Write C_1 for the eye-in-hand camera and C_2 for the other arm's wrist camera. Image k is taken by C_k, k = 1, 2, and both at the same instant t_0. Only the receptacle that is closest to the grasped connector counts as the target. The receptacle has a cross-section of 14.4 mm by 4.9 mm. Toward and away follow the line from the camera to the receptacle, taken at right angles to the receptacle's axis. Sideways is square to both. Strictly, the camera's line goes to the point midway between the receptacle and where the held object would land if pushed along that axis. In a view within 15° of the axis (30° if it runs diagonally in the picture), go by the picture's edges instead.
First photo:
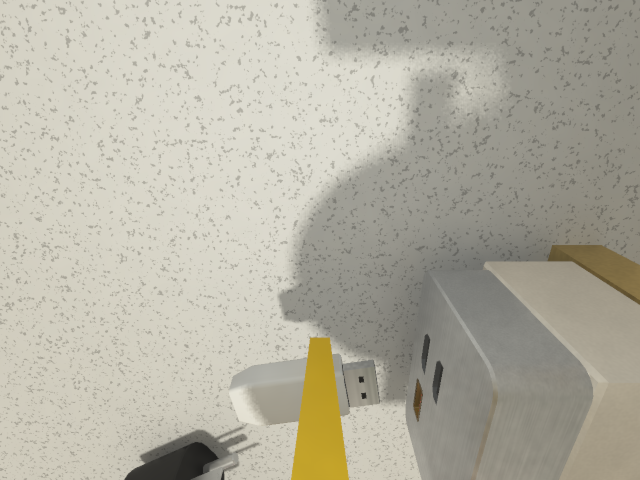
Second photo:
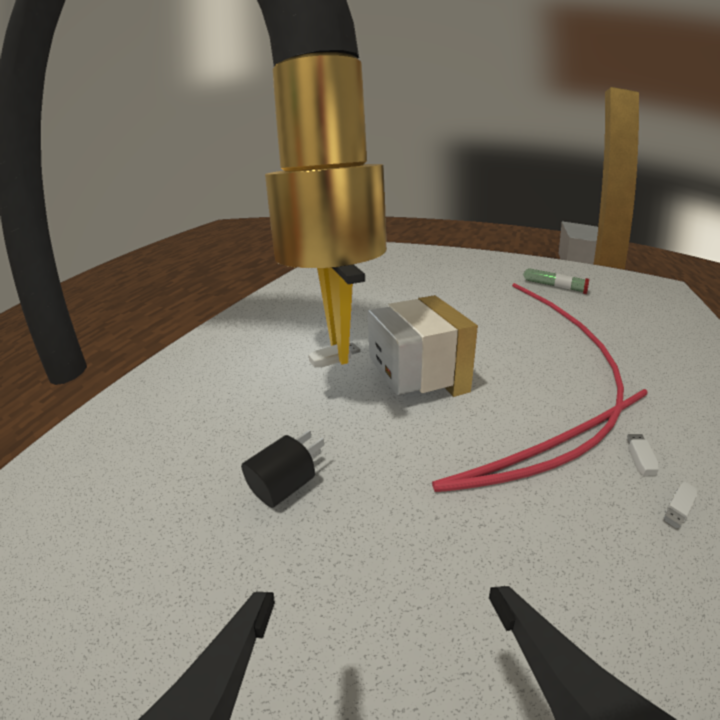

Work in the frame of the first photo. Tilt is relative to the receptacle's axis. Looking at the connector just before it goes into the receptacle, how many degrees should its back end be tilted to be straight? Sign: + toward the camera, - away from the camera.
+7°
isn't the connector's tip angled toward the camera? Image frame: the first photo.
yes
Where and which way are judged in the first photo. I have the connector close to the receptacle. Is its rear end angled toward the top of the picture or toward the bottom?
Bottom
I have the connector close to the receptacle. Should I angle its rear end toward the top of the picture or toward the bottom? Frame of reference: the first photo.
Top
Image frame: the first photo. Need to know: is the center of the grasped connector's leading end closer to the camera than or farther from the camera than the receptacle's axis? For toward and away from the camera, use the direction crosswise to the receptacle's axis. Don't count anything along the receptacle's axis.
Closer
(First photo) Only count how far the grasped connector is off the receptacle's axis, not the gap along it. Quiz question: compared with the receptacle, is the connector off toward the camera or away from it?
Toward it
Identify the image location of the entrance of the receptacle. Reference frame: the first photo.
(437, 380)
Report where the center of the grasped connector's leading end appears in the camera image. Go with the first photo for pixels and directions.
(376, 379)
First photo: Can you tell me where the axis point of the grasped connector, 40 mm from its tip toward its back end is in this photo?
(240, 397)
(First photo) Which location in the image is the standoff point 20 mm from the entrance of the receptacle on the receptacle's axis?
(369, 380)
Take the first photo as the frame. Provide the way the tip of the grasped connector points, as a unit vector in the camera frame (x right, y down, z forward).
[0.99, -0.16, -0.06]
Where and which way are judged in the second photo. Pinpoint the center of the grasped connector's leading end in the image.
(356, 347)
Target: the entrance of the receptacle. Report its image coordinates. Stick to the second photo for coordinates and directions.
(378, 347)
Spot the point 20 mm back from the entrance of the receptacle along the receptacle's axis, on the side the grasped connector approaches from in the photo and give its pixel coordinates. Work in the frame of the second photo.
(356, 352)
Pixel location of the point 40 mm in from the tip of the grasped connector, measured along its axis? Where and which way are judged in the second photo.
(312, 360)
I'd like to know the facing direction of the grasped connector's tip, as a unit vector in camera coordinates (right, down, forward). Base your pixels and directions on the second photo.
[0.88, -0.27, 0.39]
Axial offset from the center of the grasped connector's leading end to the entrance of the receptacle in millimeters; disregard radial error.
18 mm
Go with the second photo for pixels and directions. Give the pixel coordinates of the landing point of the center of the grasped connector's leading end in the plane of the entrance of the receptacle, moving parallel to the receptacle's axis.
(377, 343)
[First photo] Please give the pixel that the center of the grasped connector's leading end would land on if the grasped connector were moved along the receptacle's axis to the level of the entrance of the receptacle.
(441, 379)
